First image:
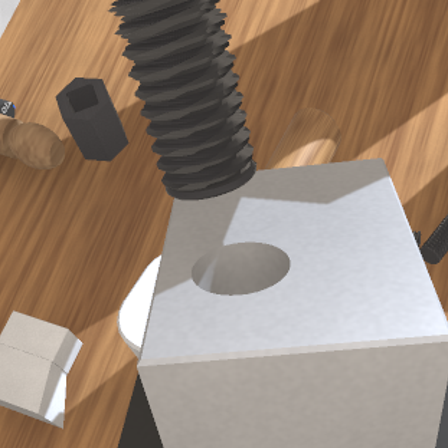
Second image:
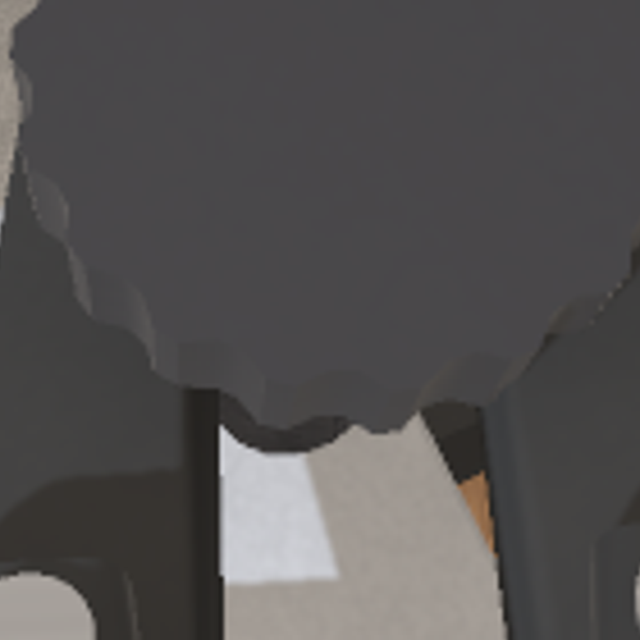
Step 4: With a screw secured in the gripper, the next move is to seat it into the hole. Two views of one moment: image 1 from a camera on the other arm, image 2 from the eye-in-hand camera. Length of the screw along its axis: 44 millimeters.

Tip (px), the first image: [211, 181]
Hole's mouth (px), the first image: [240, 267]
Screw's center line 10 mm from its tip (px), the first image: [183, 71]
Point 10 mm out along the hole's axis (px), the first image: [227, 170]
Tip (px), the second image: [284, 375]
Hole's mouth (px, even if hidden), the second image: [218, 337]
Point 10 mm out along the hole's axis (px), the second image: [202, 290]
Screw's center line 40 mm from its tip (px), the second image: [343, 104]
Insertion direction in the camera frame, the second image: [0.11, 0.30, 0.95]
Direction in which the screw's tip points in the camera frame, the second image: [0.00, 0.30, 0.95]
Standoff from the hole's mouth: 6.8 mm
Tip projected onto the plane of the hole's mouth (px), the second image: [291, 402]
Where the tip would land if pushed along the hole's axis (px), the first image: [221, 242]
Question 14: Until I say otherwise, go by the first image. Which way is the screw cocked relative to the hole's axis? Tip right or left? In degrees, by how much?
Right, 5°
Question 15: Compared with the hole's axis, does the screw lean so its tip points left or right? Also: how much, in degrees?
Right, 5°
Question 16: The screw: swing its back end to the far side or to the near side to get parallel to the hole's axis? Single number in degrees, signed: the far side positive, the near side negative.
-3
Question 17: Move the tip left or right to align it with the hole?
Right
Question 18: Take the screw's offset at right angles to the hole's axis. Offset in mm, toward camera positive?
-6.0 mm
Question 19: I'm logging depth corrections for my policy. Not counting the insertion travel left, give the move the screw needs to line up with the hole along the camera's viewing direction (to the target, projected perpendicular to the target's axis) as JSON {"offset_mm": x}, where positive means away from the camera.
{"offset_mm": -6.0}
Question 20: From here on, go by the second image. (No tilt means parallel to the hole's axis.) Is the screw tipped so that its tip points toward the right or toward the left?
Its tip points toward the left.
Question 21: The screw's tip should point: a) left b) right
b
